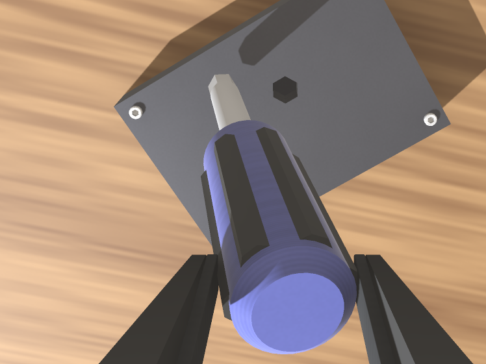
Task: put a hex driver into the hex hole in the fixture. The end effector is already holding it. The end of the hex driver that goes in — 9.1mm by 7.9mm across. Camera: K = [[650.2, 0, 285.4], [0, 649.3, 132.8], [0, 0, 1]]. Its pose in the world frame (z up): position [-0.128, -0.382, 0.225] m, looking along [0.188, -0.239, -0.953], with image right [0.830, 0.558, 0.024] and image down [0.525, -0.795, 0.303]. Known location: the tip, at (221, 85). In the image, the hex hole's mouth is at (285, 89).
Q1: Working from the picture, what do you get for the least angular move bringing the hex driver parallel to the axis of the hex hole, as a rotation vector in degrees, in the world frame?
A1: [2, -10, 0]

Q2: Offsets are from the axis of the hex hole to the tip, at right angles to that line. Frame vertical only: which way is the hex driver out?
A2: Toward the top

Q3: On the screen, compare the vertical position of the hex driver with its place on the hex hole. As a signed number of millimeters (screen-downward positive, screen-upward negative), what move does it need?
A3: +3.5 mm

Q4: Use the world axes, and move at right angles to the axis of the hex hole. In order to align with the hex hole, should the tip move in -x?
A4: No

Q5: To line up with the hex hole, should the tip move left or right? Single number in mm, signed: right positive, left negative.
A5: 21.1

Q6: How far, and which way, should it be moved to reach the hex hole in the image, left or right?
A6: 21.1 mm right

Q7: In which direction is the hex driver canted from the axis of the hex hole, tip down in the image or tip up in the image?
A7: Up

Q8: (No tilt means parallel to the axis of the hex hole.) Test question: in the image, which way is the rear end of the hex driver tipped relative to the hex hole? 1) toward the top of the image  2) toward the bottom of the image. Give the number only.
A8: 2

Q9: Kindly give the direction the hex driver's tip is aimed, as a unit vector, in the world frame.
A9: [-0.18, -0.03, -0.98]

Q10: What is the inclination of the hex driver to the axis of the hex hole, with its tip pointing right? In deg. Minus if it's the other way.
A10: -10

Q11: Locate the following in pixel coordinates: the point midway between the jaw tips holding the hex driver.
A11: (285, 271)

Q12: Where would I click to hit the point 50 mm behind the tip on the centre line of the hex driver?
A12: (241, 142)

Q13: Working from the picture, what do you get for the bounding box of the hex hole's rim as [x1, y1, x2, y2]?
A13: [272, 76, 297, 102]

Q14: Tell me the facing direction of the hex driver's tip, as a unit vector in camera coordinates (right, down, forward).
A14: [-0.19, -0.37, 0.91]

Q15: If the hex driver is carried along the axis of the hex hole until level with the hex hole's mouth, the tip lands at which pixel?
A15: (223, 80)

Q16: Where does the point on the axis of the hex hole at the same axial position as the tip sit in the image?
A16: (285, 95)
